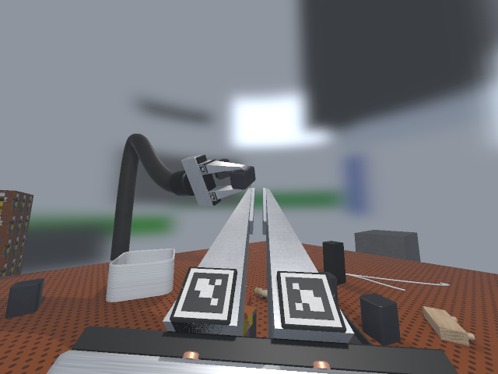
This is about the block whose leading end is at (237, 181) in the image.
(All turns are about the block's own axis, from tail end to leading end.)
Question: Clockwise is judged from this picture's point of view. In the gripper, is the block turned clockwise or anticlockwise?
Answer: clockwise
